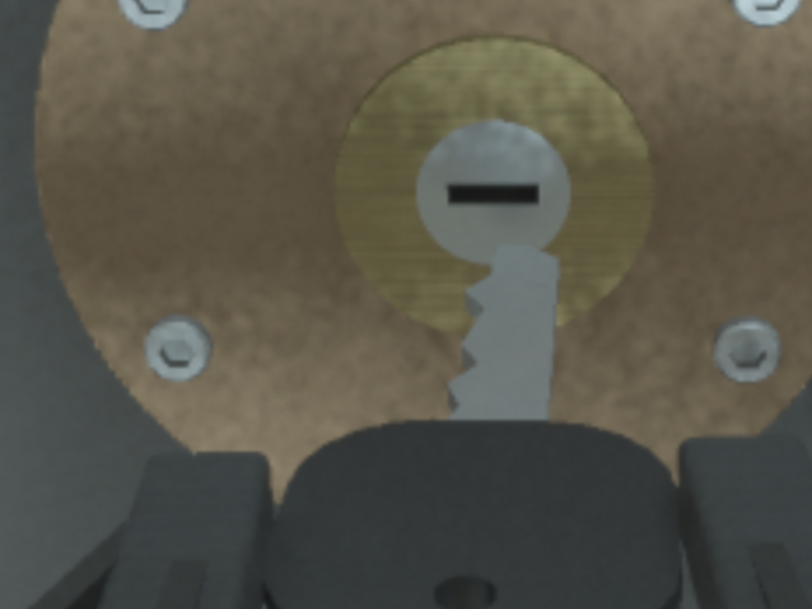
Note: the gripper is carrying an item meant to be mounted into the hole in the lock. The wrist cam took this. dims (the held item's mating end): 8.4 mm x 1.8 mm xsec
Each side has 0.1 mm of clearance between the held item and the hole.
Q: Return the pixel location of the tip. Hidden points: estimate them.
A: [513, 253]
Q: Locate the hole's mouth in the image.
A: [493, 193]
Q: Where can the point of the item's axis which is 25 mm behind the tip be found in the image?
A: [496, 386]
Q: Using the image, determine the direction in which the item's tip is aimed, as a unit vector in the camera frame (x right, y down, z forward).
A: [0.11, -0.37, 0.92]
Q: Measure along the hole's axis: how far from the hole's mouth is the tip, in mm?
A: 6 mm
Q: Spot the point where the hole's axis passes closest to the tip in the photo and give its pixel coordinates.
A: [493, 216]
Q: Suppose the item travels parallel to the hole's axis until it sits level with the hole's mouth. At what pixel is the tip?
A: [512, 230]
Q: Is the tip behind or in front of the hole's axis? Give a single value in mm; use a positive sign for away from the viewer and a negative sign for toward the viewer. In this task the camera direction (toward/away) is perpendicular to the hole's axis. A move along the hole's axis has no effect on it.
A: 4
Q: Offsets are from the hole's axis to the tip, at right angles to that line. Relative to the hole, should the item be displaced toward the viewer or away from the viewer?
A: Toward the viewer
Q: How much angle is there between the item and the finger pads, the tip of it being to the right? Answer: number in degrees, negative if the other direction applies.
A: 5
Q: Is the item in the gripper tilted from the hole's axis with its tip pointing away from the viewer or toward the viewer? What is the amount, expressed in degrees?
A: 2 degrees toward
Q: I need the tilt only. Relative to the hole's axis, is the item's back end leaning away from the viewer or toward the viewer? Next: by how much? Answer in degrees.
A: 2 degrees away
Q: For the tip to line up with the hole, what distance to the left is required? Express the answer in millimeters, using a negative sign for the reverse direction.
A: 2
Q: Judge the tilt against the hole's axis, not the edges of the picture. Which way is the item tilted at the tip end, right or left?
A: Right
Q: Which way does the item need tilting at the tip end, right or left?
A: Left
